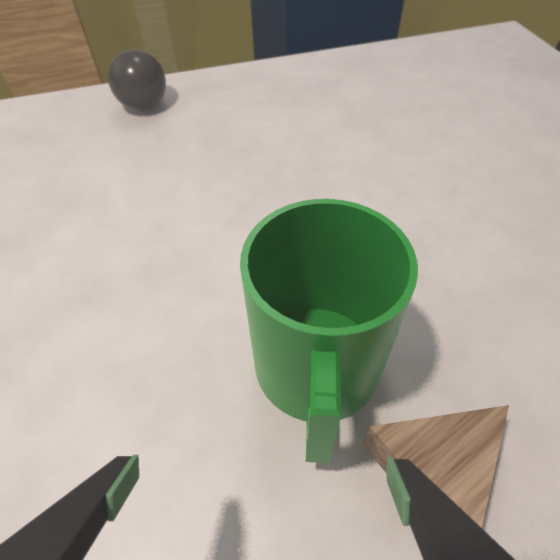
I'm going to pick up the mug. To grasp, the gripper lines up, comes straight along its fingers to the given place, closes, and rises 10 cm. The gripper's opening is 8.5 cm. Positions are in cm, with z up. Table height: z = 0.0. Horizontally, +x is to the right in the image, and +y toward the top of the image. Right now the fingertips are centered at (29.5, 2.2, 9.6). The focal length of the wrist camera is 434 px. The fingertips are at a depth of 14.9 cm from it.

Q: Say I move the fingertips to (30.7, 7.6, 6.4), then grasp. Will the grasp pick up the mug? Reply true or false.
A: true

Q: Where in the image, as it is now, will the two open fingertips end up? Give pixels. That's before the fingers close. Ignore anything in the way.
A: (205, 365) and (383, 366)
